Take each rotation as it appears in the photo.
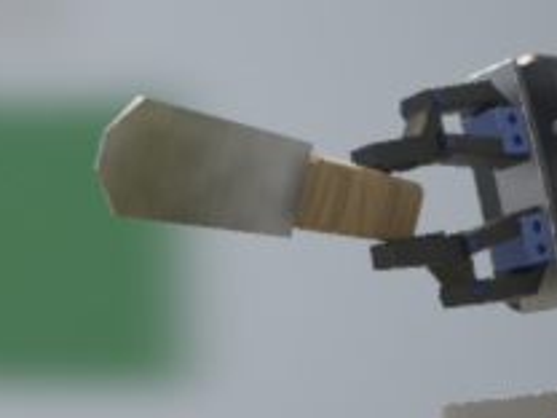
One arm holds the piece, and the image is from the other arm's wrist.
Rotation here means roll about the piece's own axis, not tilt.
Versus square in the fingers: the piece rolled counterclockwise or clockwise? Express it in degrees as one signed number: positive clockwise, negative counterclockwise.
27
